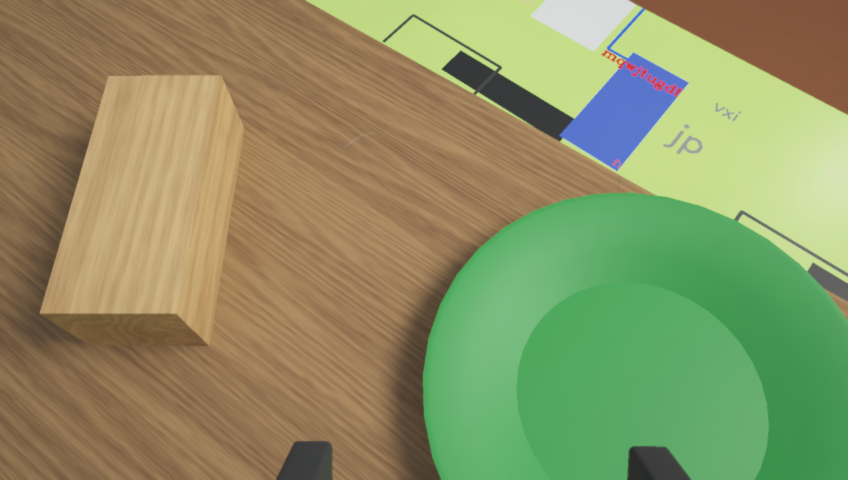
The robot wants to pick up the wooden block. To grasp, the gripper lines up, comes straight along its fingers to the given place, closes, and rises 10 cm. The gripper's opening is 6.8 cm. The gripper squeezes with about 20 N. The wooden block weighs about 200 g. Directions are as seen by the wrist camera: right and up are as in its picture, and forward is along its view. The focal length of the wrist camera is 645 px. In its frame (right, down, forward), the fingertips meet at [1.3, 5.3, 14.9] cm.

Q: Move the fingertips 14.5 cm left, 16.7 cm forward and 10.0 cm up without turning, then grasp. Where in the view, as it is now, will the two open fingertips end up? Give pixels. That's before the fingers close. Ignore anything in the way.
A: [86, 143] and [223, 143]

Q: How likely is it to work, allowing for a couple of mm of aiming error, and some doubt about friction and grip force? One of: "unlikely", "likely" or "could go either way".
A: likely

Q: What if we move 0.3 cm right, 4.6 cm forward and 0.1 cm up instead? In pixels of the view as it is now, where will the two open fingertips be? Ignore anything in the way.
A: [363, 409] and [587, 412]

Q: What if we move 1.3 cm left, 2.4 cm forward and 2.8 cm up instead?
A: [296, 329] and [549, 332]

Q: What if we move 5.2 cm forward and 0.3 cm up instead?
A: [356, 398] and [574, 401]
